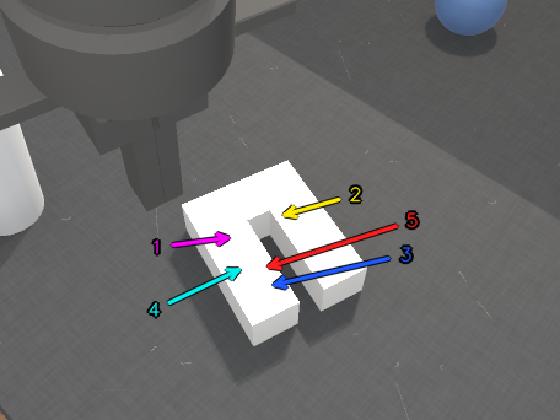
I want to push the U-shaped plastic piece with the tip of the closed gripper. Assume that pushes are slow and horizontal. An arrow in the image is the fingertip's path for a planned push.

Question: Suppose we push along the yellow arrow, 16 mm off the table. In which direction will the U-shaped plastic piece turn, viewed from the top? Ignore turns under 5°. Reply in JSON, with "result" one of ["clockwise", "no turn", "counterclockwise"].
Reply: {"result": "counterclockwise"}
